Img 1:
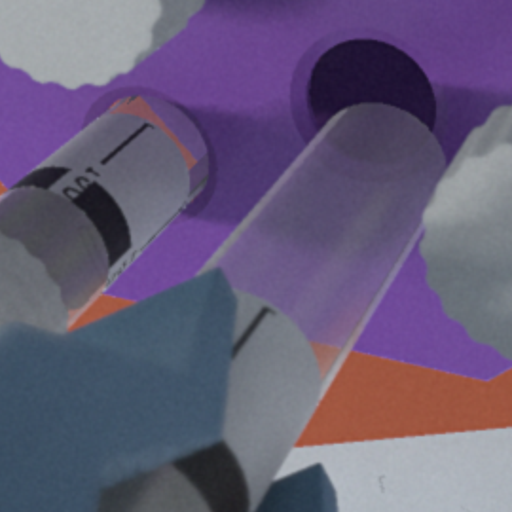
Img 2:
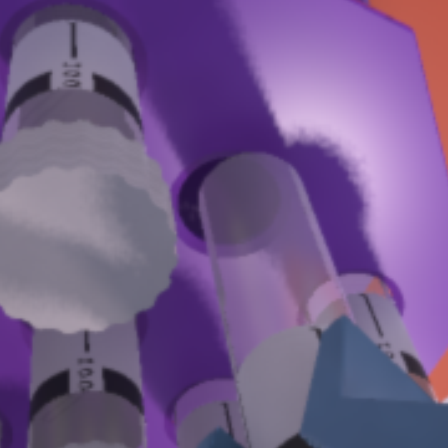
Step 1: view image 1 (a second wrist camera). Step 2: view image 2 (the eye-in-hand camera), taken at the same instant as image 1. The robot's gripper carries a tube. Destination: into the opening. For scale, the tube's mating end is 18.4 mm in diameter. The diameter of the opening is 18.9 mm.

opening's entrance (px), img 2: (230, 206)
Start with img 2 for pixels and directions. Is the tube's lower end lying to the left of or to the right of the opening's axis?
right
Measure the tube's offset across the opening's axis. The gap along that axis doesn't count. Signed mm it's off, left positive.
-4.0 mm
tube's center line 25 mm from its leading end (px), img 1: (318, 252)
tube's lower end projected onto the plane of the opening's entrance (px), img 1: (398, 142)
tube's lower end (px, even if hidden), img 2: (251, 196)
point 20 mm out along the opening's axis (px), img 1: (317, 168)
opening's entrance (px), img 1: (367, 107)
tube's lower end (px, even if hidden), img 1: (382, 164)
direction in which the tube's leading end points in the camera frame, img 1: [0.35, -0.47, 0.81]
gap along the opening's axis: 7.2 mm
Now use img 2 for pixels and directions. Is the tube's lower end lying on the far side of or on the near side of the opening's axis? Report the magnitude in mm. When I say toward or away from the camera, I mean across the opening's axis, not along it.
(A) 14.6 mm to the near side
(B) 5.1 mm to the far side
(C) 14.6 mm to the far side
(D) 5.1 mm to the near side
D
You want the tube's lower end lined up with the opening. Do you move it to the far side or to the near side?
far side
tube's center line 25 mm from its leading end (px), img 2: (274, 277)
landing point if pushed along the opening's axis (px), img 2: (245, 177)
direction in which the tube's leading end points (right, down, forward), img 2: [-0.28, -0.58, 0.76]
